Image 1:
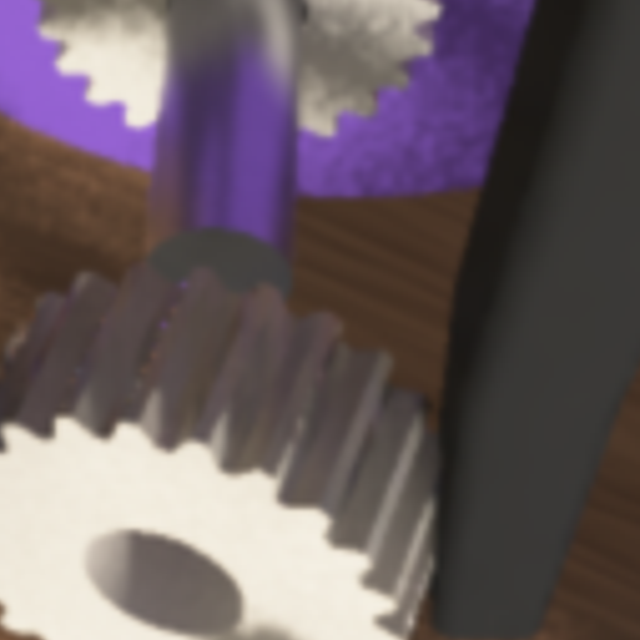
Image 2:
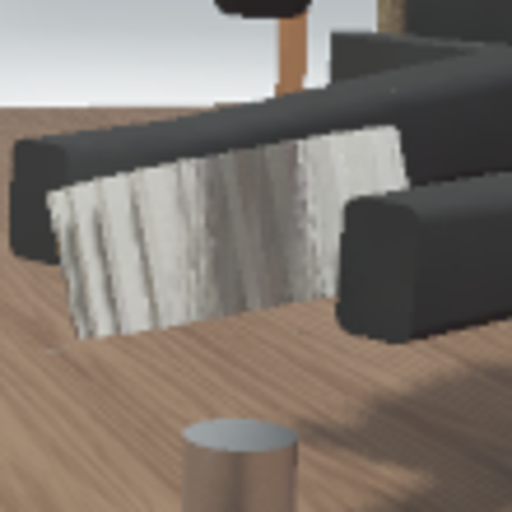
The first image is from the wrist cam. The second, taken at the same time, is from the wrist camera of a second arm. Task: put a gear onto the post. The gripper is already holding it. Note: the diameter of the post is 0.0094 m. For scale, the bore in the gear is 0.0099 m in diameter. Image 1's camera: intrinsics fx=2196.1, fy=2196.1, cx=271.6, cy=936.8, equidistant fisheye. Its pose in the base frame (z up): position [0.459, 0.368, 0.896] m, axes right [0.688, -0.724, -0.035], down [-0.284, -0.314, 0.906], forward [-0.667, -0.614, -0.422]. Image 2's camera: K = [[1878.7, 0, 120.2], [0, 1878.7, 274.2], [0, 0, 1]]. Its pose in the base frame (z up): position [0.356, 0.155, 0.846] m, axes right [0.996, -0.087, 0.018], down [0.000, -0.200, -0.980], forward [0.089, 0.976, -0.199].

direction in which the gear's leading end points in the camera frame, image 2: [0.19, 0.98, 0.01]
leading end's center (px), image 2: [248, 305]

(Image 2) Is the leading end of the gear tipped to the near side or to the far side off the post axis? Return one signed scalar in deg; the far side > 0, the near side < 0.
-10.3

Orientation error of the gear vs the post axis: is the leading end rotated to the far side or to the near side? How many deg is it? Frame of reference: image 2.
10.3 degrees to the near side
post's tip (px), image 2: [240, 434]

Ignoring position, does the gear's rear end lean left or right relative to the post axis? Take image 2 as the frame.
left
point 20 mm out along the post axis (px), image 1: [199, 537]
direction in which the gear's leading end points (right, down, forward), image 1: [0.31, -0.86, 0.41]
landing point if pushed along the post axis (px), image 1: [237, 291]

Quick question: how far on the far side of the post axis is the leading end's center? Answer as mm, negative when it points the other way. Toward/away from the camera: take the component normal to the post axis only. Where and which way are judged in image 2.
-1.7

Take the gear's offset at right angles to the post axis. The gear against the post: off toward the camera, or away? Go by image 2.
toward the camera
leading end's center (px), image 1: [229, 431]
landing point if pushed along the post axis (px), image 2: [243, 440]
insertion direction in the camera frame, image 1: [0.04, -0.91, 0.42]
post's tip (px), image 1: [216, 278]
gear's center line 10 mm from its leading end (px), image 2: [225, 183]

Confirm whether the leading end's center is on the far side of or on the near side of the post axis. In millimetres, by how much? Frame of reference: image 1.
1.1 mm to the far side
